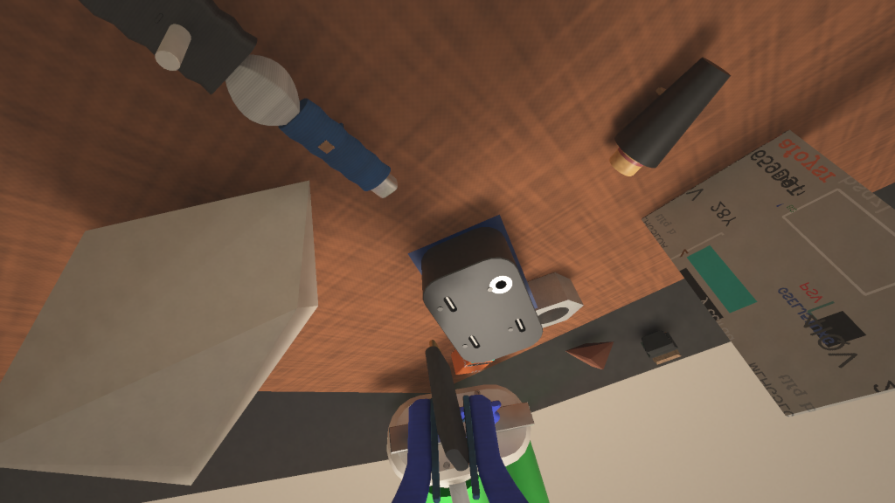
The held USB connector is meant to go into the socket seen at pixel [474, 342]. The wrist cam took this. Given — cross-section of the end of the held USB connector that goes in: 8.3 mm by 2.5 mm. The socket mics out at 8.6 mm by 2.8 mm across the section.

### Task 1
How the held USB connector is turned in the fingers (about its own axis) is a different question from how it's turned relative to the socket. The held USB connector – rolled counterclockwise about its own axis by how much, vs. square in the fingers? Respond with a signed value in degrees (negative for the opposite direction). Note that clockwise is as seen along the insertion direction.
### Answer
21
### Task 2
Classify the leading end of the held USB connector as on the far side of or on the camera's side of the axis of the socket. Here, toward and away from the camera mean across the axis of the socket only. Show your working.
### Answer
Tip at [435, 346], socket at [474, 342]
Gap along the axis ≈ 3.1 mm
Pushed straight in, it lands at [434, 340]
Its miss has a component of 6.9 px towards the camera
Scale that way ≈ 1.62 px/mm
Offset = 6.9 / 1.62 = 4.3 mm
=> camera's side
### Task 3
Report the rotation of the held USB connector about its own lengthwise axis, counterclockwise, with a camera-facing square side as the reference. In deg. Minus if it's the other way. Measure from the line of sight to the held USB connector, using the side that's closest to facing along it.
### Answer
16
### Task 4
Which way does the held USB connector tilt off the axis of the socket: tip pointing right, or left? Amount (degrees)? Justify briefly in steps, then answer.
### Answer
Tip at [435, 346]
30 mm back along its center line: [447, 410]
If it were straight, that would be at [440, 421]
The difference has a component of 8.9 px right
At about 3.14 px/mm, that's 8.9 / 3.14 = 2.8 mm
Its rear end leans asin(2.8 / 30) = 5° that way, so its tip points left
=> left, 5 deg
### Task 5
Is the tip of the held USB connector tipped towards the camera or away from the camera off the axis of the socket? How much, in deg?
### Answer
away, 10 deg
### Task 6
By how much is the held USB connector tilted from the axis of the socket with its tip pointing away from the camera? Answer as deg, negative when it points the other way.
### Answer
10
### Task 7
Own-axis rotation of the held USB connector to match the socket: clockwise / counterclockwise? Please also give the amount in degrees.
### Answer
counterclockwise, 1 deg
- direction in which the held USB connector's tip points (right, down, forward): [-0.16, -0.42, 0.89]
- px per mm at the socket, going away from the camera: 1.6
